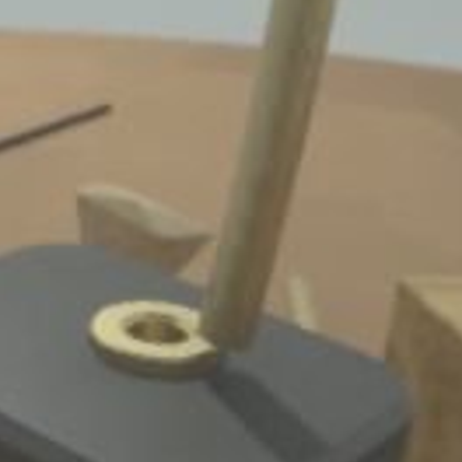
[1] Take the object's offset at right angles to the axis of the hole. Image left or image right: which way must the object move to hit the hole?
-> Image left

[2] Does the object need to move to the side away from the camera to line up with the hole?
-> Yes

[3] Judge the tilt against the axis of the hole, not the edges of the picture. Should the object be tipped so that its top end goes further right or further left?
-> left

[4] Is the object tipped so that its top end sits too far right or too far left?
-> right

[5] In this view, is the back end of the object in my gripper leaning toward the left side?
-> No
